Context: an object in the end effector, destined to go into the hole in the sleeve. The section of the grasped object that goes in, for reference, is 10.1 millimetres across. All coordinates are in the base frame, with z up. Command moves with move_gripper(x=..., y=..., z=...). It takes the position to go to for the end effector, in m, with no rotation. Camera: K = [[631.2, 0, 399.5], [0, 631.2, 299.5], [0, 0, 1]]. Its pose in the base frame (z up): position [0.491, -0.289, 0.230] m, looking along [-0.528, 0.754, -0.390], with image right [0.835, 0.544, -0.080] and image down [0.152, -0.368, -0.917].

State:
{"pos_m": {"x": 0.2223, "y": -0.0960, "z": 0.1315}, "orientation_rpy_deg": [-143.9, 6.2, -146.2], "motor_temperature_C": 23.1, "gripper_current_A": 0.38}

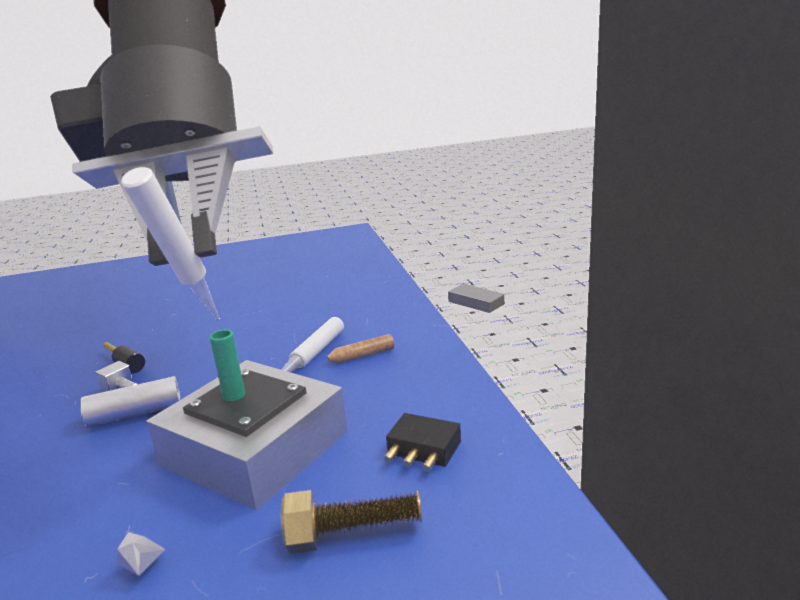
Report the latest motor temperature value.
23.1 C
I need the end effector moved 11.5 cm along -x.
move_gripper(x=0.1073, y=-0.0960, z=0.1315)
